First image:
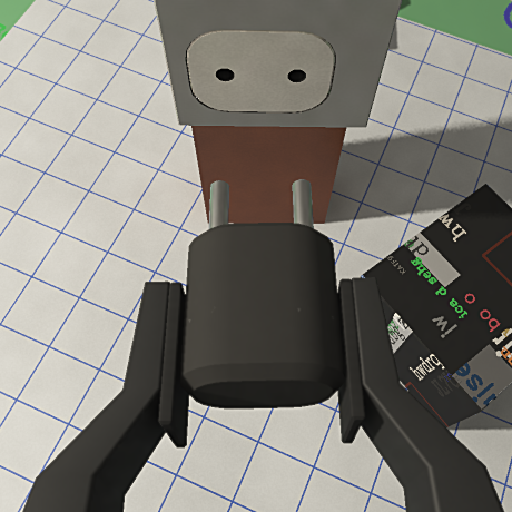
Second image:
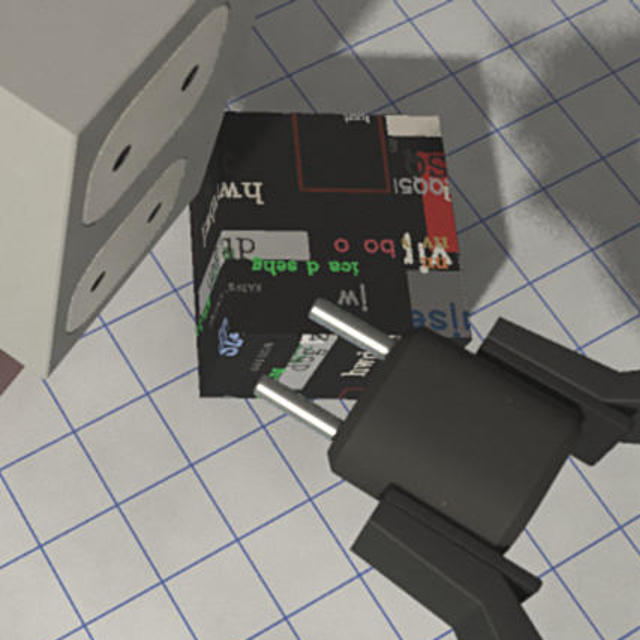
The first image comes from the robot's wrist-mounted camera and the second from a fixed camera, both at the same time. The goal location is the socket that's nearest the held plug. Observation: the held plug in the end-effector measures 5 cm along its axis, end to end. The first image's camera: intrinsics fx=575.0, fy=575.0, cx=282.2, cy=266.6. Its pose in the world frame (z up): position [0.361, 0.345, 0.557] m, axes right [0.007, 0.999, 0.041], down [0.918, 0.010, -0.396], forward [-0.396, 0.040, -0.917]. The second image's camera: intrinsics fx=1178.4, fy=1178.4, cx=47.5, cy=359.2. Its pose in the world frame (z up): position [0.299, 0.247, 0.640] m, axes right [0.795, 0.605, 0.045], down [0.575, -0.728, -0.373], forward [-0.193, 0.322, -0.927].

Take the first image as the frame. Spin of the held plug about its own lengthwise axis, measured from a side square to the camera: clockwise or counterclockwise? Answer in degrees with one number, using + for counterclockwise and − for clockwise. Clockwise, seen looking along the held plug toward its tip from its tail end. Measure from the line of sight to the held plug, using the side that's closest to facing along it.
1
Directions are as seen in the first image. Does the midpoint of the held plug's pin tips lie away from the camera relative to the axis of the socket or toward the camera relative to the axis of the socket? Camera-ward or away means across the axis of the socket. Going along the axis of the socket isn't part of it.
Toward
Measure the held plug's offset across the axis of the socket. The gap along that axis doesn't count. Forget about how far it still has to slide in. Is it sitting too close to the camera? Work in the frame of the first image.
Yes
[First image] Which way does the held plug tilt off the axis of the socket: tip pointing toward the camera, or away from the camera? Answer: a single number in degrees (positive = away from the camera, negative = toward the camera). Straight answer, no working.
7
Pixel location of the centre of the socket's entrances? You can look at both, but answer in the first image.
[261, 75]
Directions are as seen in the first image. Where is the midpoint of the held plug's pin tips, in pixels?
[260, 184]
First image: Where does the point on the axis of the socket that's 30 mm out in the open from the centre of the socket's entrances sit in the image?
[261, 172]
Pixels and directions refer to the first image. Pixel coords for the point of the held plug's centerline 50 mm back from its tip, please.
[262, 392]
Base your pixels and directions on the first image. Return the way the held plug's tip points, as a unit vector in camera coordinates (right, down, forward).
[-0.03, -0.87, 0.50]
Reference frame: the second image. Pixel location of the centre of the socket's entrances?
[126, 246]
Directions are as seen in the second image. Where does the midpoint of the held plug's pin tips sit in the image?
[286, 344]
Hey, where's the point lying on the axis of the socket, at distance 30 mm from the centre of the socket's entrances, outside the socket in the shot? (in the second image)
[255, 334]
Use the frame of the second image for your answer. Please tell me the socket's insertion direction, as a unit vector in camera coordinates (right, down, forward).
[-0.80, -0.57, 0.19]
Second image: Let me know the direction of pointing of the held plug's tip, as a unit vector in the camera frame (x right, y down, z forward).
[-0.80, -0.52, 0.30]
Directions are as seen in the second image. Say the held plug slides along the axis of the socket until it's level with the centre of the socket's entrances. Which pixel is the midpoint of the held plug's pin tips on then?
[128, 237]
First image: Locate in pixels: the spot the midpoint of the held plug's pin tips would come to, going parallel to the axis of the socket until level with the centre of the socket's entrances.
[260, 64]
